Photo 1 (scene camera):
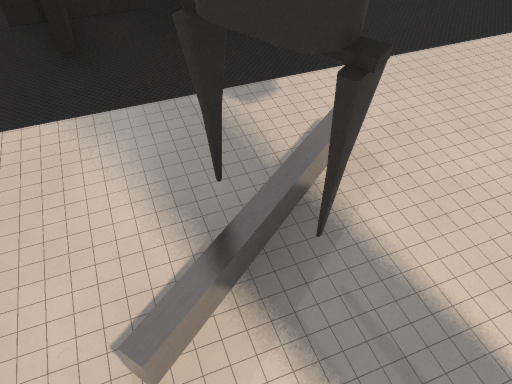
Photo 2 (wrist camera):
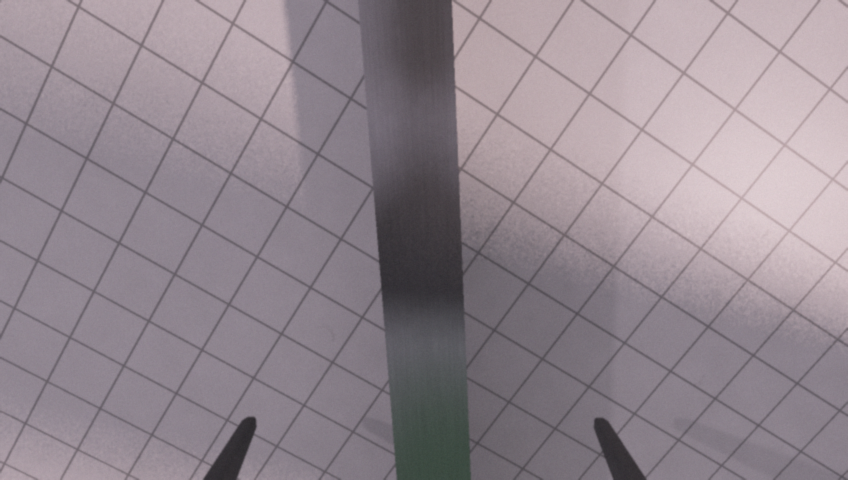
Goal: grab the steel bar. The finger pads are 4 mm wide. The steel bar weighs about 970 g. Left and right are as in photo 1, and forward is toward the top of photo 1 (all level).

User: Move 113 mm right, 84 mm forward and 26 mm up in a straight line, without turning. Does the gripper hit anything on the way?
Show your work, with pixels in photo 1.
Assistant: Path of the gripper's tip: [265, 205] to [411, 104]
Height above the table: 20 mm to 46 mm
Nothing is in the way.
Answer: No.
